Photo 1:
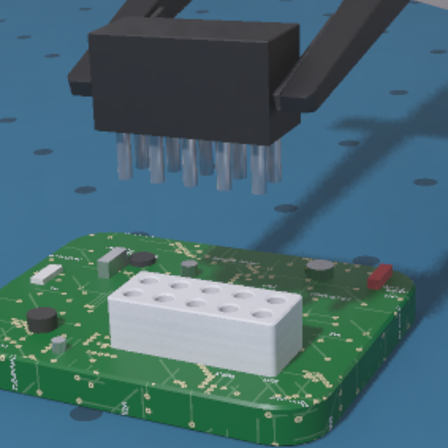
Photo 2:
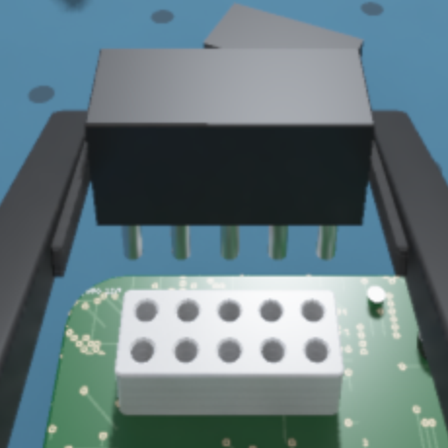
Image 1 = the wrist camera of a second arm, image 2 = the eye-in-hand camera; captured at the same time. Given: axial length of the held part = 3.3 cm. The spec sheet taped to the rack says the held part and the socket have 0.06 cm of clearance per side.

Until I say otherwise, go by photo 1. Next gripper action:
It's lined up and straight, so guide it straight in.

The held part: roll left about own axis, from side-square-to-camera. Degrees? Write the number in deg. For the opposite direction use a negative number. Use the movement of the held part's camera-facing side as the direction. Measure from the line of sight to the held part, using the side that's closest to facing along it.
+26
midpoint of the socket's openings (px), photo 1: (203, 295)
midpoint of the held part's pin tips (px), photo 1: (198, 179)
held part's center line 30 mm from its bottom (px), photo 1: (193, 43)
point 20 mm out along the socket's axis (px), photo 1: (200, 212)
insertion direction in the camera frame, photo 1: [0.07, 0.92, 0.37]
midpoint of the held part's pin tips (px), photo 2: (229, 232)
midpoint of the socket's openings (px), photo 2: (229, 330)
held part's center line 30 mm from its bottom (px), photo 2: (229, 100)
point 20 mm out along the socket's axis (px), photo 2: (229, 261)
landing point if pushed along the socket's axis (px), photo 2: (229, 330)
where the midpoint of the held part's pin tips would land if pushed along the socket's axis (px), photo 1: (203, 295)
